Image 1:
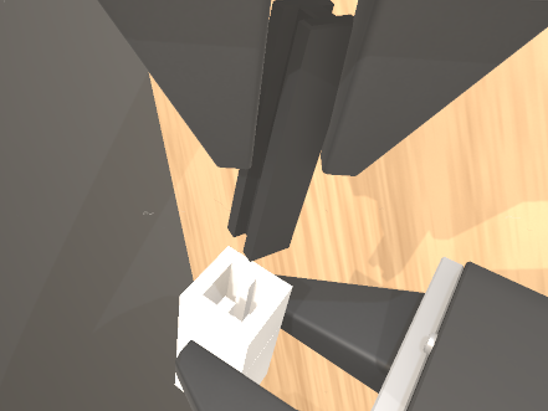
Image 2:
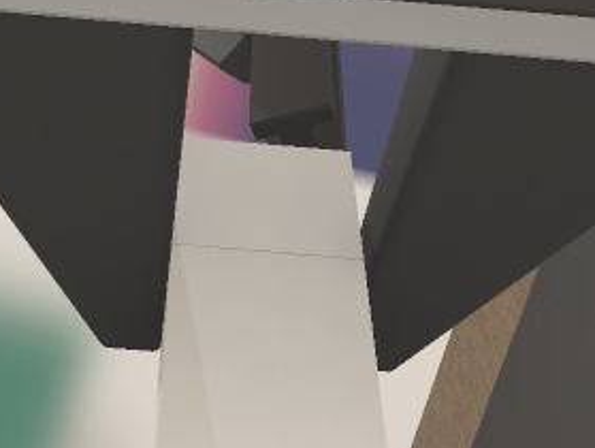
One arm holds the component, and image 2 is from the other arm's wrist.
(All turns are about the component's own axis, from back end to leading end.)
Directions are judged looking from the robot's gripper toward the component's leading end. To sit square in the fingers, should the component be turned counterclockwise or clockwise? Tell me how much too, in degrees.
clockwise, 31.0 degrees

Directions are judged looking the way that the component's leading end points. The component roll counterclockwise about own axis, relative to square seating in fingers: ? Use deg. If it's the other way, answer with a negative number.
31.0

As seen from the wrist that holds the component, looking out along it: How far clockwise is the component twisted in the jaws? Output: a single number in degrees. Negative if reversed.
-31.0

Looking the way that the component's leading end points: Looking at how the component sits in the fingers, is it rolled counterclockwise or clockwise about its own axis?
counterclockwise
